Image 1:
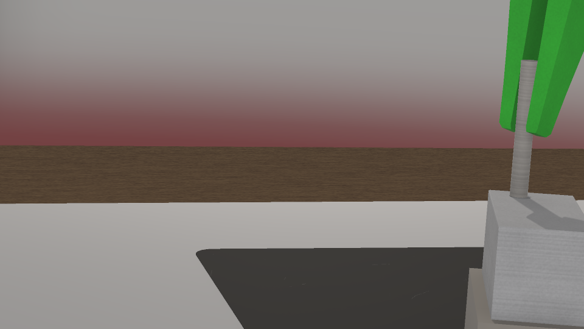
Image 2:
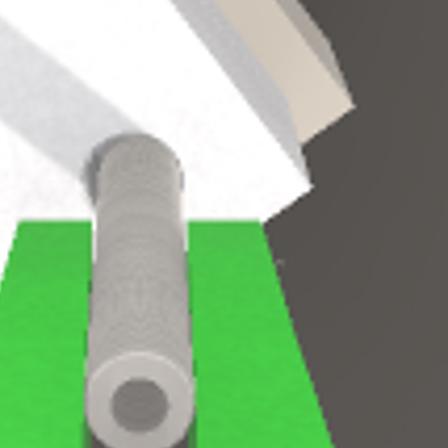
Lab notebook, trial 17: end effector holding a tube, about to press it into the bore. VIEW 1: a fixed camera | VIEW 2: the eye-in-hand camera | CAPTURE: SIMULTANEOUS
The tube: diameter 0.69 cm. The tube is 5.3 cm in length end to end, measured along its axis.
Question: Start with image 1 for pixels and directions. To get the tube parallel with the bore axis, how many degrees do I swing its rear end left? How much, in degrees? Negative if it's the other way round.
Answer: 0.0
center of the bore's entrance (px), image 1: (520, 196)
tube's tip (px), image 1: (518, 195)
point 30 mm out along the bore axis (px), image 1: (527, 120)
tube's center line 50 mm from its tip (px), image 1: (529, 67)
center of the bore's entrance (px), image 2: (132, 182)
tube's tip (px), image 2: (139, 177)
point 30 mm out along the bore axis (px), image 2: (131, 294)
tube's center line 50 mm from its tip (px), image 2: (139, 389)
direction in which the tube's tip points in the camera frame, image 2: [0.00, -0.25, 0.97]
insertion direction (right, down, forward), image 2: [0.00, -0.25, 0.97]
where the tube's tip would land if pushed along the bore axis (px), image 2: (139, 177)
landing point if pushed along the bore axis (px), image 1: (518, 196)
